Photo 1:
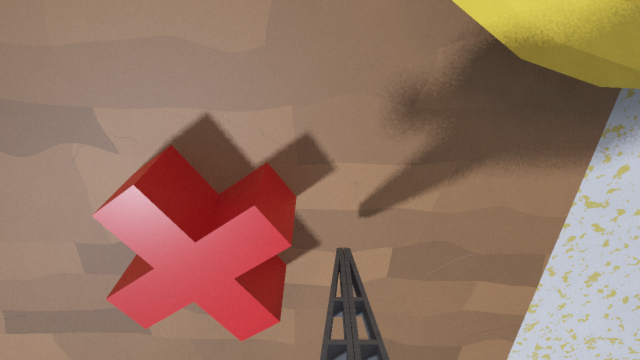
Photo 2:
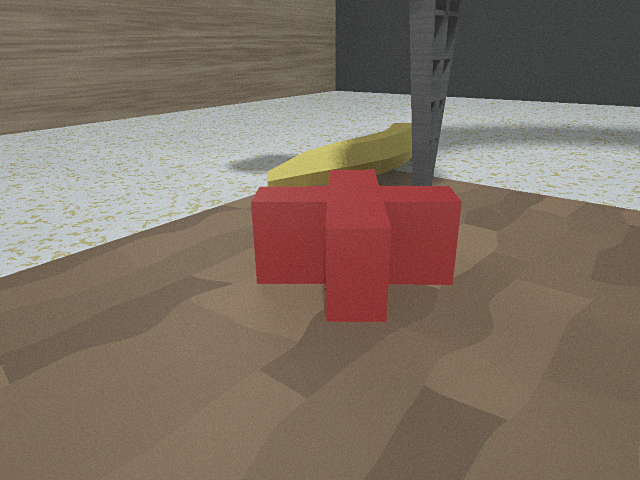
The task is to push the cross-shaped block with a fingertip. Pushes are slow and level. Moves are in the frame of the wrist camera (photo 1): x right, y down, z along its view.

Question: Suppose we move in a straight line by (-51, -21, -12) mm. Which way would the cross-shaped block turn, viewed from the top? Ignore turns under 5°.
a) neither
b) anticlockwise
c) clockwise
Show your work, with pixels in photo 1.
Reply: The push goes from (343, 254) to (209, 204).
In photo 1, it goes mostly left.
The center of mass is at (207, 244). Projected to the push's height, it's at (204, 250).
The push's line passes above the center of mass.
Pushing left, above the center of mass, turns it counterclockwise.
Answer: b

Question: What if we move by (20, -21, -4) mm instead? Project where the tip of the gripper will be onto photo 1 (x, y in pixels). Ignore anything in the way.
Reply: (393, 203)

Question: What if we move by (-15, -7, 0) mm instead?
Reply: (305, 237)
